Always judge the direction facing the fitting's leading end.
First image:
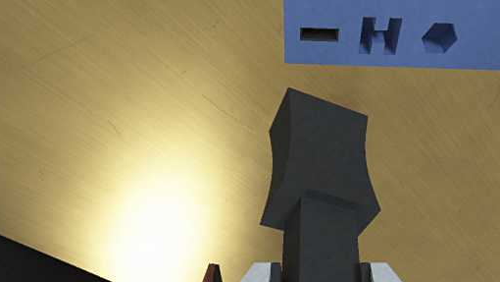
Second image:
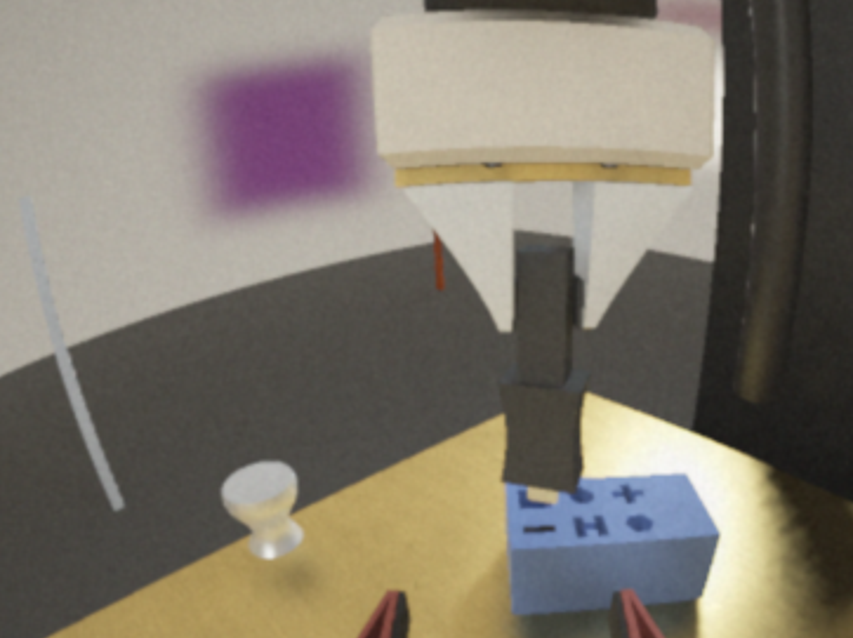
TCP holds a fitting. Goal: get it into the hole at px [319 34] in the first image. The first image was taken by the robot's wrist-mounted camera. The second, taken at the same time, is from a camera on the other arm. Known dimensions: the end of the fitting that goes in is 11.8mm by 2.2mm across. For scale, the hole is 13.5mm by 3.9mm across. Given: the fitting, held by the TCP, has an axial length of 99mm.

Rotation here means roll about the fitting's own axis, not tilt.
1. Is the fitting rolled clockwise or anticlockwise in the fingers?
anticlockwise
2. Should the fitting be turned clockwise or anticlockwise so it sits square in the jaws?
clockwise
